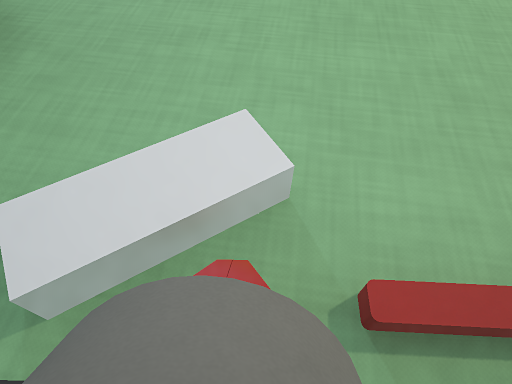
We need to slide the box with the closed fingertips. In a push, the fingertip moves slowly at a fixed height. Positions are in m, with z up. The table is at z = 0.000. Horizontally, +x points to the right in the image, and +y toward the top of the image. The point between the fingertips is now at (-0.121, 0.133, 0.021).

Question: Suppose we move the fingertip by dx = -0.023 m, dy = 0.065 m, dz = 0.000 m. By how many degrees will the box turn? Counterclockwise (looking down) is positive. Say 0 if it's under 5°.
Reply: 30

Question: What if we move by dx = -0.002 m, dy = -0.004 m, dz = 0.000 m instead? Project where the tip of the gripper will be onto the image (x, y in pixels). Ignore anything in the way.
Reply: (228, 272)

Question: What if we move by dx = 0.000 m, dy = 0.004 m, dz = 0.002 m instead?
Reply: (232, 254)

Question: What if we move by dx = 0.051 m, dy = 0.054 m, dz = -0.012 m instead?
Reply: (322, 187)
